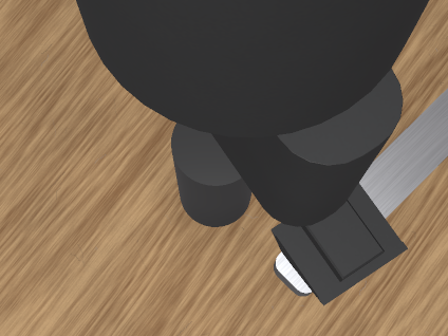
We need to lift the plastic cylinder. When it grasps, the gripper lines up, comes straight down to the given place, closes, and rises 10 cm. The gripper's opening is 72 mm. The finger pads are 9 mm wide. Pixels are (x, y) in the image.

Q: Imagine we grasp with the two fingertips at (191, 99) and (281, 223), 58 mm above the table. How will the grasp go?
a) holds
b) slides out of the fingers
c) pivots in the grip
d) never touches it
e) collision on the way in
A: a
